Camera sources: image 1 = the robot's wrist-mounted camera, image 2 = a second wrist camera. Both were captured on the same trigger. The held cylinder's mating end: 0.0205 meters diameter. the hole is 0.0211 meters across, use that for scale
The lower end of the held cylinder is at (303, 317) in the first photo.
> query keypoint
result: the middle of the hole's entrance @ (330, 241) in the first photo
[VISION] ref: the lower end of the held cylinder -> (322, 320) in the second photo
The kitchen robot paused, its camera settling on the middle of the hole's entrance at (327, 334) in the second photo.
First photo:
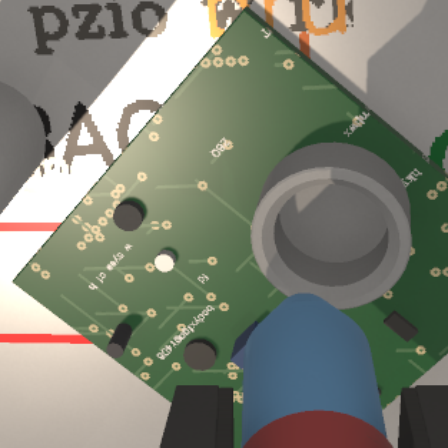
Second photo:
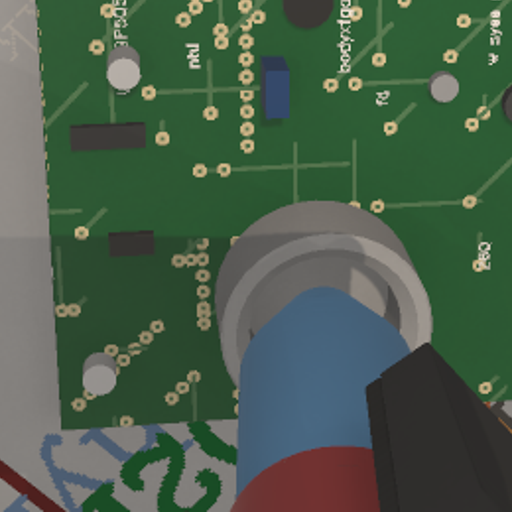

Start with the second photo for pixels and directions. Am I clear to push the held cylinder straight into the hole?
No. Tilt the held cylinder's rear end 7.1° right and 3.0° to the near side, pivoting on its leading end. Move the held cylinder 9.0 mm to the far side. Then push it straight in.
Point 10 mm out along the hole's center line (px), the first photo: (326, 269)
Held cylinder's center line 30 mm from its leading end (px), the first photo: (313, 433)
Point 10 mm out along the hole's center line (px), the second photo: (339, 371)
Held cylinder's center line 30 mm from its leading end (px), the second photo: (335, 478)
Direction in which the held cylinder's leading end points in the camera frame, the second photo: [0.00, -0.35, 0.94]
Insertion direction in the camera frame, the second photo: [-0.10, -0.26, 0.96]
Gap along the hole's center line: 12.5 mm
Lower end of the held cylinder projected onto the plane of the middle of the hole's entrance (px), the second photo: (309, 276)
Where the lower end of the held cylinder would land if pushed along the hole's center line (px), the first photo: (309, 280)
